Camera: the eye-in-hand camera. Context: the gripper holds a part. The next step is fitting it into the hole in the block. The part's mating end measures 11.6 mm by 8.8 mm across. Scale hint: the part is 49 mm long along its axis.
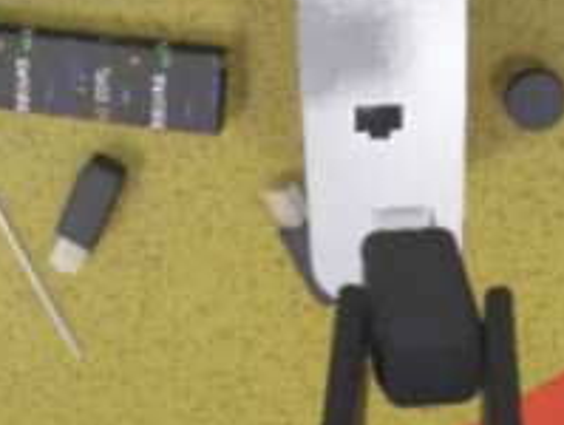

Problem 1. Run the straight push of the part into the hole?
Yes. It's lined up and straight, so guide it straight in.
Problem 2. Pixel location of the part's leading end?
(400, 221)
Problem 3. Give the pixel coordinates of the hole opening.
(379, 118)
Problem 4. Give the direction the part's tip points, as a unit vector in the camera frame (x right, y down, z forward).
[-0.13, -0.37, 0.92]
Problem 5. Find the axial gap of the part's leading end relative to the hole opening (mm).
55.9 mm
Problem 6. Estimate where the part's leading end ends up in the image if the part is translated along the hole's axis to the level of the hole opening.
(379, 118)
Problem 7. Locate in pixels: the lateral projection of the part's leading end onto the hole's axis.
(400, 221)
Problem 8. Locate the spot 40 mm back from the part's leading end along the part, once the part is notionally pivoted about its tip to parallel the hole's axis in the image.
(425, 340)
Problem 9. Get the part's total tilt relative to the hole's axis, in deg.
0°
